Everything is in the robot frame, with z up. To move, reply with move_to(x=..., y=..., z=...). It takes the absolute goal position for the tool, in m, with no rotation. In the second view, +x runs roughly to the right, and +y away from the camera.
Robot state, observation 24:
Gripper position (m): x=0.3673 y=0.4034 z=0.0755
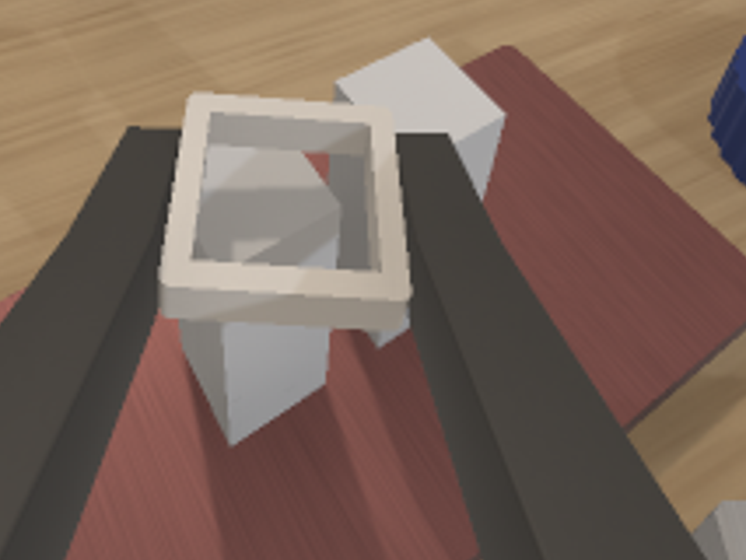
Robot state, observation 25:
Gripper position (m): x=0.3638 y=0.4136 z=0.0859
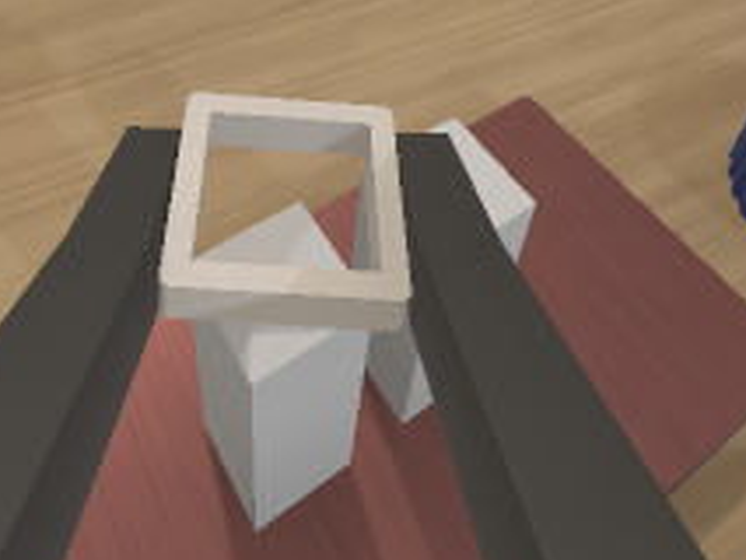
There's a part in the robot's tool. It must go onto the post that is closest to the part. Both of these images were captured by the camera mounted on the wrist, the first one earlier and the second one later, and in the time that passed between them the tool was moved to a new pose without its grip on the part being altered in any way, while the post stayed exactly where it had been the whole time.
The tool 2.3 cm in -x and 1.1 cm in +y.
move_to(x=0.3408, y=0.4246, z=0.0859)
